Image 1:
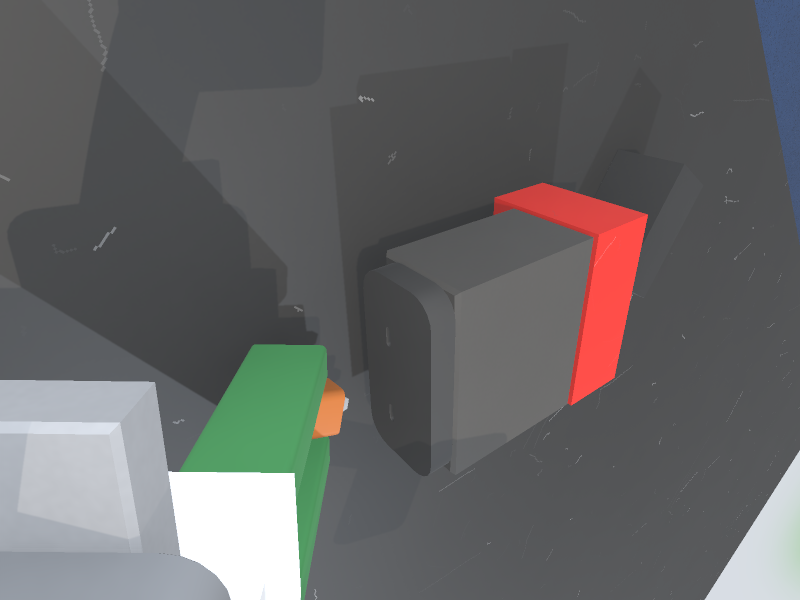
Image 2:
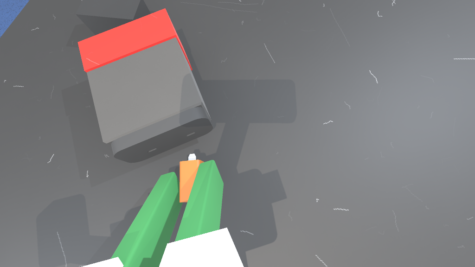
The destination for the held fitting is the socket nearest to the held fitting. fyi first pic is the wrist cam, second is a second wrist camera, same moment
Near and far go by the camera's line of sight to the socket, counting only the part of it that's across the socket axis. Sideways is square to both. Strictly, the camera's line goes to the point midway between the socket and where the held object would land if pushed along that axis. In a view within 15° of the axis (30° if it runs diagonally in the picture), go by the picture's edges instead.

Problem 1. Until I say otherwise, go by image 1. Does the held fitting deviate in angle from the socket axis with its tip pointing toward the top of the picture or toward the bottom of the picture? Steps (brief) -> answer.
Tip at (347, 403)
10 mm back along its center line: (312, 408)
If it were straight, that would be at (312, 420)
The difference has a component of 10.1 px toward the top of the picture
At about 4.2 px/mm, that's 10.1 / 4.2 = 2.4 mm
Its back end leans asin(2.4 / 10) = 14° that way, so its tip points toward the bottom of the picture
=> Down

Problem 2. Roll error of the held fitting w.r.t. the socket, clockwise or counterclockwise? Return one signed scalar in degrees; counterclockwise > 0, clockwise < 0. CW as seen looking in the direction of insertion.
6

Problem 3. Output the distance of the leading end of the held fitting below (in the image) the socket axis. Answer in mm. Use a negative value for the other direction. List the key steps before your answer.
Tip at (347, 403), socket at (391, 412)
Gap along the axis ≈ 9.2 mm
Pushed straight in, it lands at (377, 388)
Its miss has a component of 27.5 px toward the top of the picture
Scale that way ≈ 3.95 px/mm
Offset = 27.5 / 3.95 = 7.0 mm
=> -7.0

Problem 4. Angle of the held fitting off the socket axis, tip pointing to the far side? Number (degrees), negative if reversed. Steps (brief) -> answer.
If it were straight, the held fitting would be seen about 69° from end-on
It's seen about 57° from end-on
Its back end leans 69 - 57 = 12° to the near side, so its tip points to the far side
=> 12

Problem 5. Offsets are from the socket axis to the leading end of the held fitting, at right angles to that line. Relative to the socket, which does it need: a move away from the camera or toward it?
toward

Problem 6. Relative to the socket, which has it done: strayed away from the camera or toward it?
away
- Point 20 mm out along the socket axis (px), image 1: (322, 448)
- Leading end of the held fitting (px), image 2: (192, 153)
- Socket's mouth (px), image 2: (190, 134)
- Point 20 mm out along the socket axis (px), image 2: (202, 166)
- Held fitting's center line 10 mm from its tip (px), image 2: (192, 171)
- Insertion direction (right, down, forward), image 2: [-0.38, -0.87, 0.30]
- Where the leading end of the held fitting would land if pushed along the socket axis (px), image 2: (187, 139)
